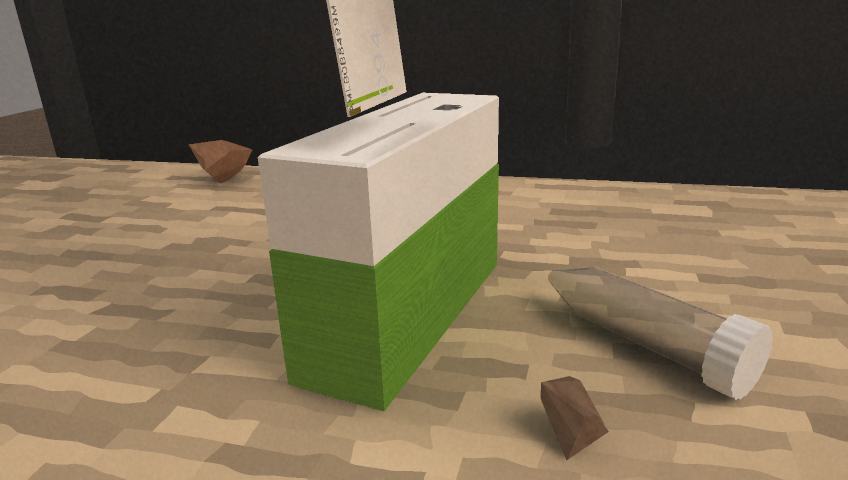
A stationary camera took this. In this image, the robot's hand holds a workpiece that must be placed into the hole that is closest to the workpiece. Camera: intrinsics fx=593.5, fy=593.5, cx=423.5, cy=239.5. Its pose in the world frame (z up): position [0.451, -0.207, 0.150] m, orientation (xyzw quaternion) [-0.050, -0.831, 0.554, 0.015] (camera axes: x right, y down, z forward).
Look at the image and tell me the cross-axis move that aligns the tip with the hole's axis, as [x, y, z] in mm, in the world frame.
[0.0, -0.3, 0.0]
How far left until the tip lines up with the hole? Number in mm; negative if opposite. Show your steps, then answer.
Tip at (380, 103), hole at (382, 137)
Gap along the axis ≈ 13.0 mm
Pushed straight in, it lands at (382, 138)
Its miss has a component of 0.1 px right
Scale that way ≈ 2.63 px/mm
Offset = 0.1 / 2.63 = 0.0 mm
Answer: 0.0
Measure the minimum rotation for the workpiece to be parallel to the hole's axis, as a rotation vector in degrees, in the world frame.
[-3, -6, 0]
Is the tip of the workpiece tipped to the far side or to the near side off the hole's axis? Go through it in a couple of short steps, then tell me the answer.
If it were straight, the workpiece would be seen about 80° from end-on
It's seen about 83° from end-on
Its top leans 83 - 80 = 3° to the far side, so its tip points to the near side
Answer: near side
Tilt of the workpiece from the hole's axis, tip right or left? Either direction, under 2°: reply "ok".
right
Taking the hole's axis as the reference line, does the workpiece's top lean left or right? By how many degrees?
6° left
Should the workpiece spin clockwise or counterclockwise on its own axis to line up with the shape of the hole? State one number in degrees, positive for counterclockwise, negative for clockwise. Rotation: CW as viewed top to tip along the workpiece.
-5
